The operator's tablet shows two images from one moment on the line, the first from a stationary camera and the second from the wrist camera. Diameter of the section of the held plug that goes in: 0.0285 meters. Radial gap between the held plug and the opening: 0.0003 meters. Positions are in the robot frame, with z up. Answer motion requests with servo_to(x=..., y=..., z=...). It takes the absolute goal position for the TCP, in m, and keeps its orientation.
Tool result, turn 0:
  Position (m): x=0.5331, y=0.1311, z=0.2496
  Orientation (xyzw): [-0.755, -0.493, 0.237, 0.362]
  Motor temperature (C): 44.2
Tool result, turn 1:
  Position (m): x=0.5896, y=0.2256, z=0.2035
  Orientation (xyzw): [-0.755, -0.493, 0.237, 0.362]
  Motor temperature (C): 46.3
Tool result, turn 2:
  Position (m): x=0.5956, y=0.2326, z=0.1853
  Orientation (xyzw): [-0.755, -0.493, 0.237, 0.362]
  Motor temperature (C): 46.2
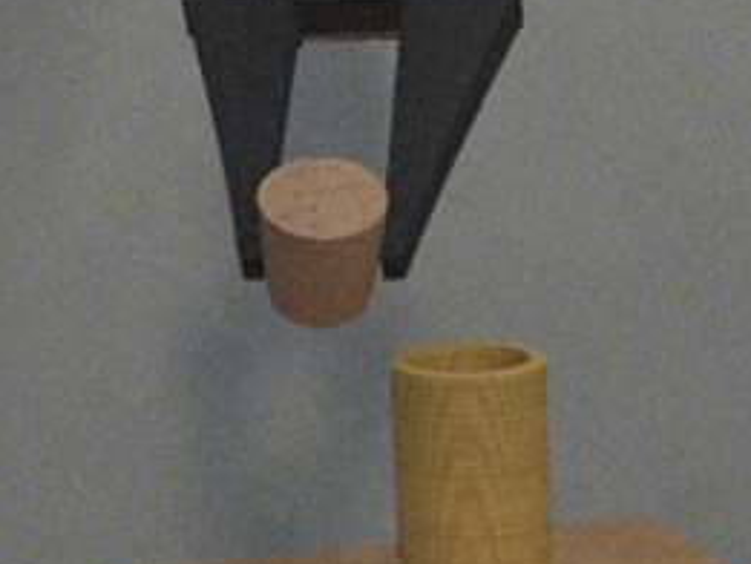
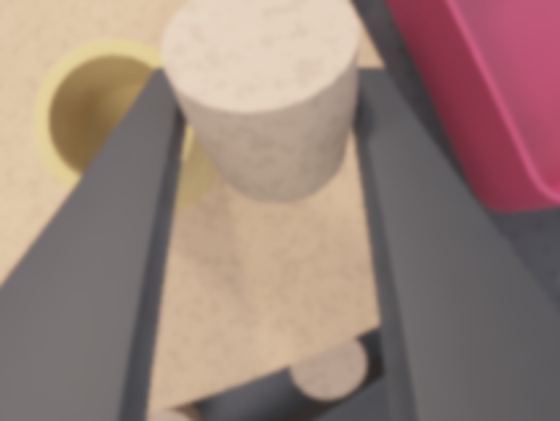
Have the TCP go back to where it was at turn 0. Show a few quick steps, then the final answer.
Now at x=0.5956, y=0.2326, z=0.1853
Move by x=-0.0625, y=-0.1015, z=0.0643
x: 0.5956 - 0.0625 = 0.5331
y: 0.2326 - 0.1015 = 0.1311
z: 0.1853 + 0.0643 = 0.2496
=> servo_to(x=0.5331, y=0.1311, z=0.2496)
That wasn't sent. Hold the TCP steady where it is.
servo_to(x=0.5956, y=0.2326, z=0.1853)
